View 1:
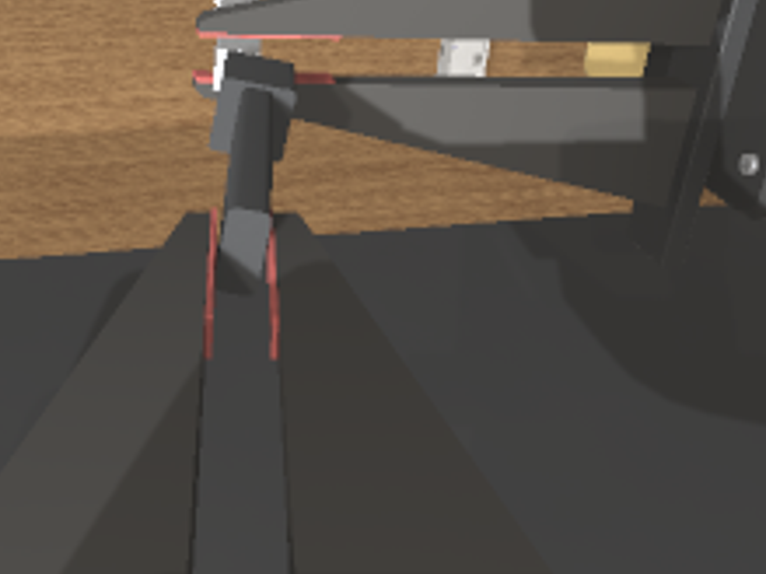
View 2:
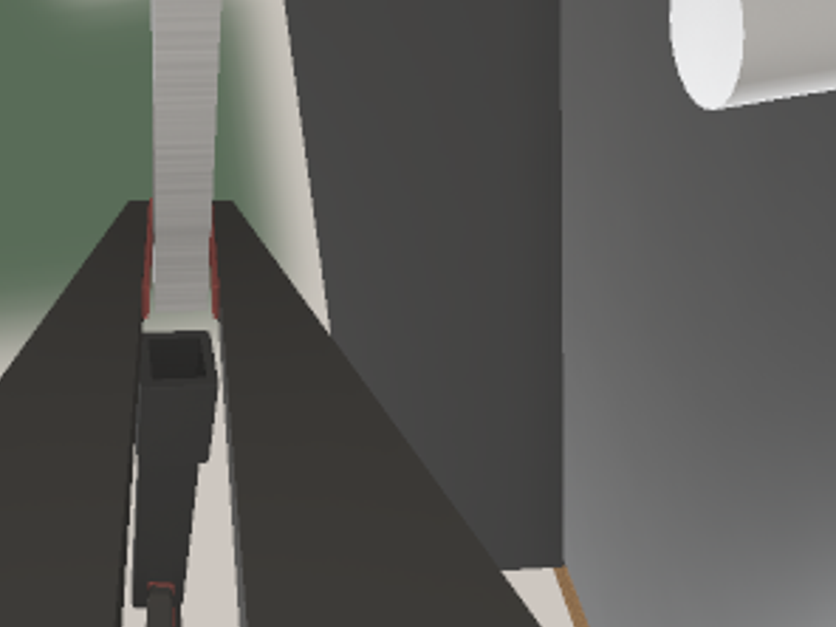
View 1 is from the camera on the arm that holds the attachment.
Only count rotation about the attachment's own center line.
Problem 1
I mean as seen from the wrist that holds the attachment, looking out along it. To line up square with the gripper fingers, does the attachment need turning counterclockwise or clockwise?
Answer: Counterclockwise
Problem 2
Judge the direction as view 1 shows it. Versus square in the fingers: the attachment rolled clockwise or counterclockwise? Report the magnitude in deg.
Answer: Clockwise, 10.8°
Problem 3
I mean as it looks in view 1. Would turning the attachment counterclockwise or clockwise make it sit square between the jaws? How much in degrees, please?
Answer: Counterclockwise, 10.8°
